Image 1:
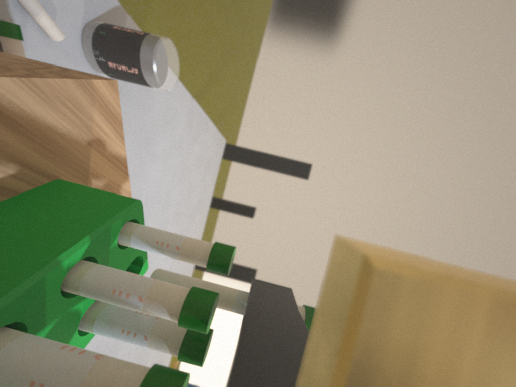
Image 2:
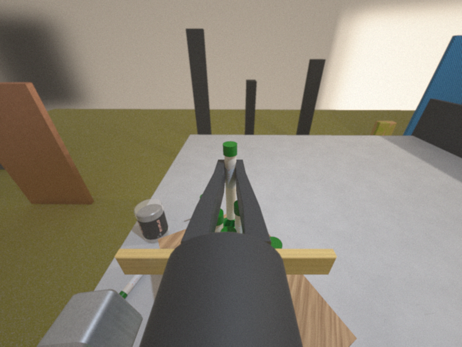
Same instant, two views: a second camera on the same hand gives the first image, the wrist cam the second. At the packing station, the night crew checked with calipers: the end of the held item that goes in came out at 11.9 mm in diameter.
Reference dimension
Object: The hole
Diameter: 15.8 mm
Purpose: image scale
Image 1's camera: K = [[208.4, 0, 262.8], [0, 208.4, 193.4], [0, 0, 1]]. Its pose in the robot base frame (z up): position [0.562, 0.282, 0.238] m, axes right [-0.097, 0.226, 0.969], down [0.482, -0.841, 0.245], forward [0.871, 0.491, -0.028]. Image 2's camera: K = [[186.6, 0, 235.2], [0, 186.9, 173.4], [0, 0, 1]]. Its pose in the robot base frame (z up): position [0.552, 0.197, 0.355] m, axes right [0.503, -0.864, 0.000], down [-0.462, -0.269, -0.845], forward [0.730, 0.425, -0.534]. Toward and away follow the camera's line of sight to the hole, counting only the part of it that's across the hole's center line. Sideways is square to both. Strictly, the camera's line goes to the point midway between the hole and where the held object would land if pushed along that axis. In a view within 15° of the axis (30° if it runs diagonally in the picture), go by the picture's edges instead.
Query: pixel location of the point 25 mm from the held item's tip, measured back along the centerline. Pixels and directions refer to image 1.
(195, 289)

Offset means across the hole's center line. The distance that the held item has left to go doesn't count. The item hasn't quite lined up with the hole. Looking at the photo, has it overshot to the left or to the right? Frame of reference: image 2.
It has overshot to the right.

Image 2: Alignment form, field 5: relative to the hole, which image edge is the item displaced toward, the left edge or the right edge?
Right edge

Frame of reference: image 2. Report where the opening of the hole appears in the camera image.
(229, 223)

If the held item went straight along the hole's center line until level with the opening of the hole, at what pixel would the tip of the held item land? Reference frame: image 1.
(133, 273)

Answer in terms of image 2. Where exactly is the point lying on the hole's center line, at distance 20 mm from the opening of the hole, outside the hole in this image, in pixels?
(229, 212)

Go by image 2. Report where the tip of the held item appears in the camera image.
(231, 216)

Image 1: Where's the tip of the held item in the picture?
(153, 278)

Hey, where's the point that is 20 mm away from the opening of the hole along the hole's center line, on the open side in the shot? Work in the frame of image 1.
(167, 279)

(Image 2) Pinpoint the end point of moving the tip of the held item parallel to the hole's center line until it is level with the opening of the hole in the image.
(231, 223)

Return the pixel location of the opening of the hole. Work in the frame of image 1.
(134, 270)

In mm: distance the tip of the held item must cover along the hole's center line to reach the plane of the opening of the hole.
11.8 mm

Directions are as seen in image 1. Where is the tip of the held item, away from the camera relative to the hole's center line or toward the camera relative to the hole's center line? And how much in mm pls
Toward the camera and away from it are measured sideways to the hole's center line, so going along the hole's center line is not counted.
1.0 mm away
